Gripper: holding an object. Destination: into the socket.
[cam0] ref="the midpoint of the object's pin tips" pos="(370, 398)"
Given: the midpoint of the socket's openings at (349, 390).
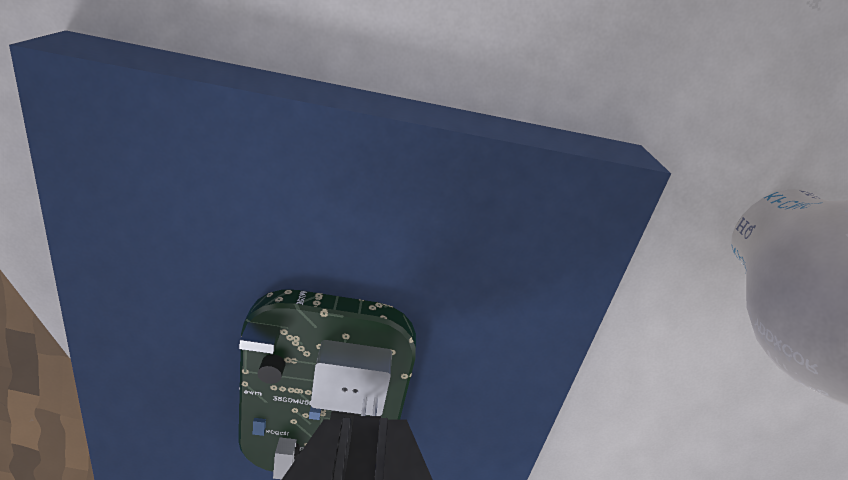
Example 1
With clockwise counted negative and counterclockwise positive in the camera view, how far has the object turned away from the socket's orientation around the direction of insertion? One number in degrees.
+11°

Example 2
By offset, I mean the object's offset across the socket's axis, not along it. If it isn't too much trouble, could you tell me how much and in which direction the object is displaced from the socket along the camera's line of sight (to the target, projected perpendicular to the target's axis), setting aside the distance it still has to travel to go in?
1.2 mm away from the camera

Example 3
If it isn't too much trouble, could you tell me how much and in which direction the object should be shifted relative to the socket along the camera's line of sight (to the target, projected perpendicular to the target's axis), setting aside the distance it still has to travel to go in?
1.2 mm toward the camera

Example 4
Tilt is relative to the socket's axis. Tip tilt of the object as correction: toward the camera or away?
As correction, the tip should be tilted 3° toward the camera.

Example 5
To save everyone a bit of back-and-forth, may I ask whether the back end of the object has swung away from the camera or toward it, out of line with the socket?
Toward

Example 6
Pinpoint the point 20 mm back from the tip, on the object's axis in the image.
(362, 468)

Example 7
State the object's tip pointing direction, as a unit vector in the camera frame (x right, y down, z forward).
[-0.02, -0.46, 0.89]

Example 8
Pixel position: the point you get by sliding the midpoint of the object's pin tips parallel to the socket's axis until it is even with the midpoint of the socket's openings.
(370, 396)
